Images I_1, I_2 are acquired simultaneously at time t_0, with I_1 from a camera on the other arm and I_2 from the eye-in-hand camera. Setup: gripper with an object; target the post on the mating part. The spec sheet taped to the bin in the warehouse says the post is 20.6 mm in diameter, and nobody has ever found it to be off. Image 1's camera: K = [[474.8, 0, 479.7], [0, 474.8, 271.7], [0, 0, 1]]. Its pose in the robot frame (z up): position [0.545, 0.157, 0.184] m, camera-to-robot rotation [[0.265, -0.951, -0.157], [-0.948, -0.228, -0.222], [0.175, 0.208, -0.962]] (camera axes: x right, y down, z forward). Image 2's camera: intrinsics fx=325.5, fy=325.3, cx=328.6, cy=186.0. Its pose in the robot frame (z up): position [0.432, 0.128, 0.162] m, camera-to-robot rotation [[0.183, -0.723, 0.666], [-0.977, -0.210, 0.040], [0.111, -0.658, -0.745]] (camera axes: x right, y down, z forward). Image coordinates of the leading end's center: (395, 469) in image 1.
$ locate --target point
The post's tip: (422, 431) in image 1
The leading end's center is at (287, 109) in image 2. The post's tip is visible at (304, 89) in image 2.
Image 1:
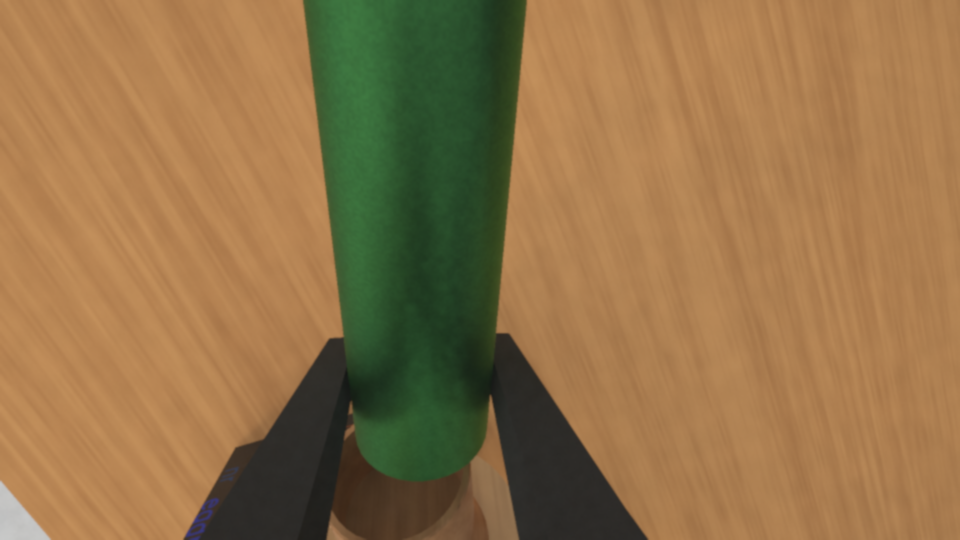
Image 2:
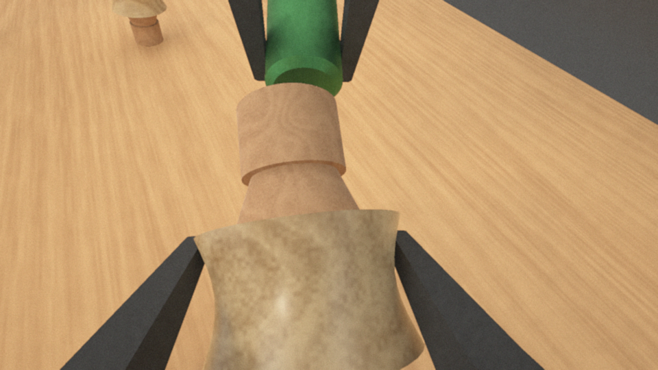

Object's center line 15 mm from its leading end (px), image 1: (407, 510)
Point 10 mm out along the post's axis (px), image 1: (422, 471)
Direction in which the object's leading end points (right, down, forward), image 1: [-0.02, -0.77, -0.64]
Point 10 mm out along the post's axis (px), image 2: (305, 122)
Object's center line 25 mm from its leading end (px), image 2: (298, 207)
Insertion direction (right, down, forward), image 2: [-0.05, -0.93, 0.36]
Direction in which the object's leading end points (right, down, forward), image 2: [-0.13, -0.97, 0.22]
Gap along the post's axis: 7 mm
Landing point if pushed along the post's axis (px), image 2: (287, 85)
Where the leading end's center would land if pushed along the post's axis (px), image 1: (394, 440)

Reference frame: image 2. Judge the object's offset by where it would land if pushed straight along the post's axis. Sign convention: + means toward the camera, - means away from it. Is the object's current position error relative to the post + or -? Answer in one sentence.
The error is +.

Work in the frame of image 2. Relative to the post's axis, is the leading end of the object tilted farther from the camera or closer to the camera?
Closer

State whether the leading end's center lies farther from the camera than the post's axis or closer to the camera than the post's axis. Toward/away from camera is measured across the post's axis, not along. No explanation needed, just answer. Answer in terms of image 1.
Closer

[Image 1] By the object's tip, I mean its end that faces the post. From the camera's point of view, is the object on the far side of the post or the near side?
The near side

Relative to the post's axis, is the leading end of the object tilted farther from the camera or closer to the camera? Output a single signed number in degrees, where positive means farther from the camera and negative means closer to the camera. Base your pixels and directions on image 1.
-8

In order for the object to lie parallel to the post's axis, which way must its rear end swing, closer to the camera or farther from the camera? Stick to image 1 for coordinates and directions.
Closer

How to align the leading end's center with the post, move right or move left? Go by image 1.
Right

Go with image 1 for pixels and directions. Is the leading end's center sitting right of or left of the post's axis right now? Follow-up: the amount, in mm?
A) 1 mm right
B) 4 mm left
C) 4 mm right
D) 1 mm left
B
